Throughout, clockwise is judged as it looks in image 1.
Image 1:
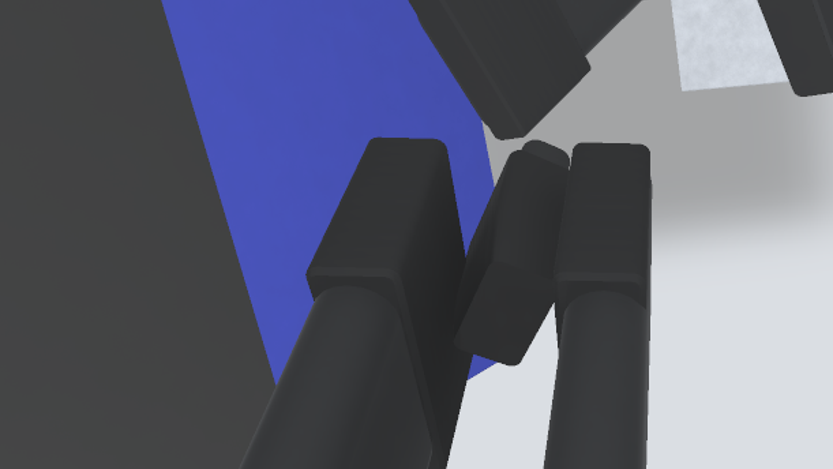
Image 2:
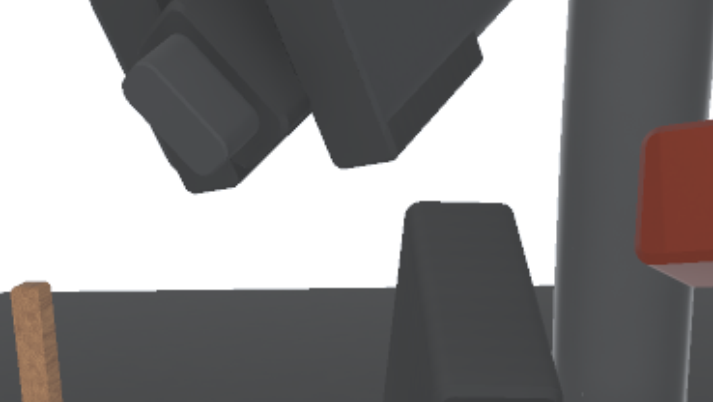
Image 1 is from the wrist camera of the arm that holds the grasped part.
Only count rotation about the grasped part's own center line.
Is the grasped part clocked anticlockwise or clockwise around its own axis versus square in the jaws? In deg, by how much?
clockwise, 26°
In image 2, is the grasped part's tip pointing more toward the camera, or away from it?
toward
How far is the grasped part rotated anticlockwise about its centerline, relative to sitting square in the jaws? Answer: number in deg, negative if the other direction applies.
-26
